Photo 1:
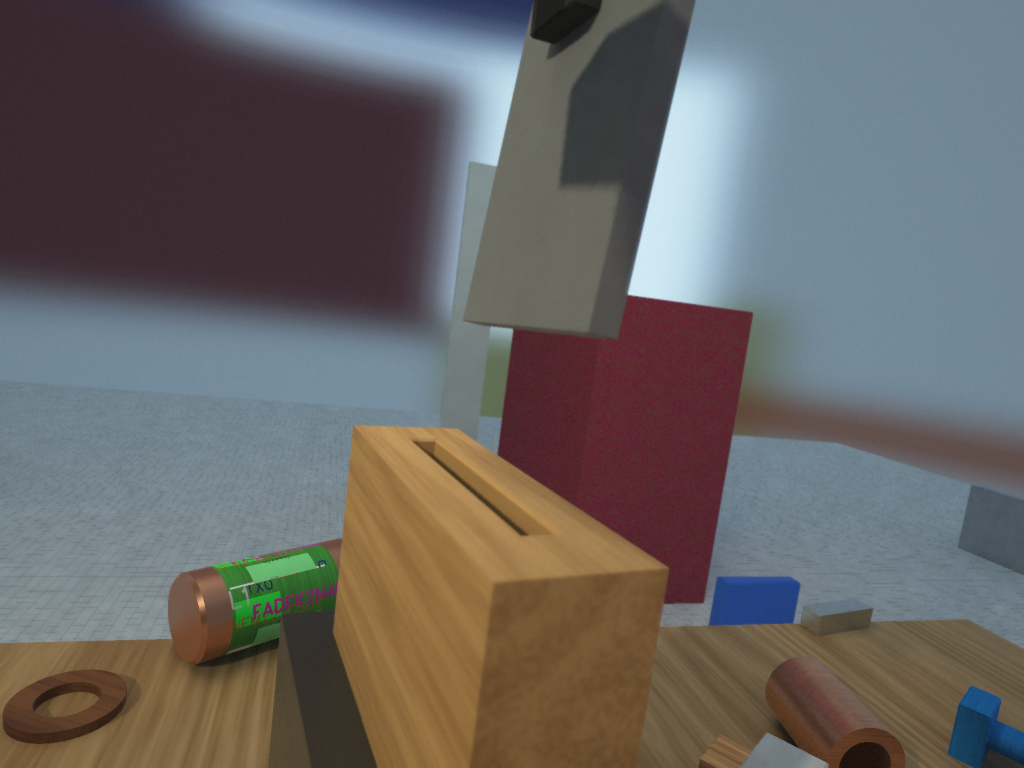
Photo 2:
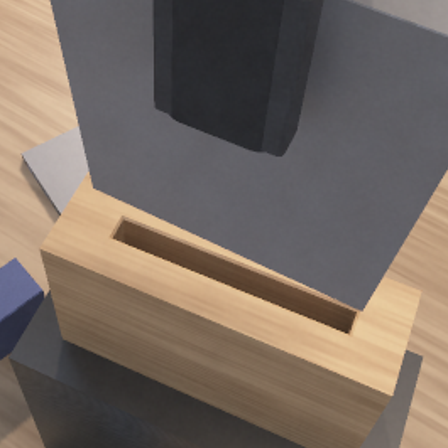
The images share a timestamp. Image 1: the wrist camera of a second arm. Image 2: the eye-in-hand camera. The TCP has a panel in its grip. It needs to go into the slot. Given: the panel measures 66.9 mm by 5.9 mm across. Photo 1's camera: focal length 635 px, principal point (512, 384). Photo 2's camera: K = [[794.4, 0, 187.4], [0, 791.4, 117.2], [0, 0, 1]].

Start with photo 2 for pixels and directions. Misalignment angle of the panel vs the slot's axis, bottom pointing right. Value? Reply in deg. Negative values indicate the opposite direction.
0

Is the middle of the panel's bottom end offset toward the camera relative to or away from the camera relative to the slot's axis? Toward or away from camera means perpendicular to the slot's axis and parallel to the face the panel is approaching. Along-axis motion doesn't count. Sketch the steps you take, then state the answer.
Photo 2: bottom at (227, 236), slot at (231, 273)
Photo 1: bottom at (523, 328), slot at (469, 475)
Let g be the gap along the axis, d the offset away from photo 2's camera, and s the offset to the right in photo 2
s ≈ -2.0 mm
In photo 2 it looks 8.0 mm out along the axis: 0.47 g + 0.88 d + 0.01 s = 8.0
In photo 1 it looks 33.0 mm out along the axis: 0.96 g - 0.17 d + 0.21 s = 33.0
Solving: g = 33.3 mm, d = -8.7 mm
=> Toward

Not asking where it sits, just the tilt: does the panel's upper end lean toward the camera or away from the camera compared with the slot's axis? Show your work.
Bottom at (227, 236)
30 mm back along its center line: (233, 176)
If it were straight, that would be at (236, 160)
The difference has a component of 15.6 px toward the camera
At about 4.15 px/mm, that's 15.6 / 4.15 = 3.8 mm
Its upper end leans asin(3.8 / 30) = 7° that way, so its bottom points away from the camera
=> Toward

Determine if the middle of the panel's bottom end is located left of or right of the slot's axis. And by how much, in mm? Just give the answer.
Left, 2.0 mm

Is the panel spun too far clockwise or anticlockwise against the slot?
clockwise

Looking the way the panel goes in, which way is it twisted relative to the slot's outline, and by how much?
Clockwise, 3°
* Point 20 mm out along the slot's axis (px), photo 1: (480, 385)
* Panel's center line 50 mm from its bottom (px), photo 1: (574, 101)
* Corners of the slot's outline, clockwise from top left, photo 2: (123, 218), (357, 311), (350, 333), (111, 237)
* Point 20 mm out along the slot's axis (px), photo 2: (236, 235)
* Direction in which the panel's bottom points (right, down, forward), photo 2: [0.00, 0.52, 0.85]
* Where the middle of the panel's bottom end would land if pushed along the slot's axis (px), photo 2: (219, 301)
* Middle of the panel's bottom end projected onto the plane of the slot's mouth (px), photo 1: (504, 475)

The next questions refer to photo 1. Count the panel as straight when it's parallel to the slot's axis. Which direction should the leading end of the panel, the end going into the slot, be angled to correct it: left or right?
right

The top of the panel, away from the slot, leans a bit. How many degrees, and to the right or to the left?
6° to the right
